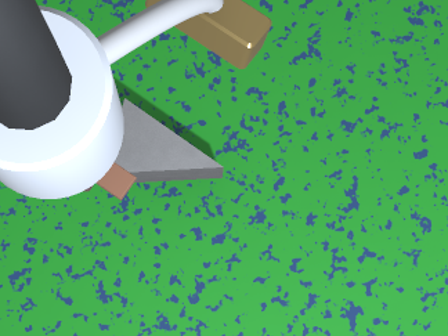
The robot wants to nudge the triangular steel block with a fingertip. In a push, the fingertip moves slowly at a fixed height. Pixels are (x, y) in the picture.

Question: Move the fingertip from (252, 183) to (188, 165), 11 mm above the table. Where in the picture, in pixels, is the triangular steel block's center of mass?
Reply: (151, 152)

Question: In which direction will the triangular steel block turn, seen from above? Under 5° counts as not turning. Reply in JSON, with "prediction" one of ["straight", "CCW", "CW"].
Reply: {"prediction": "straight"}
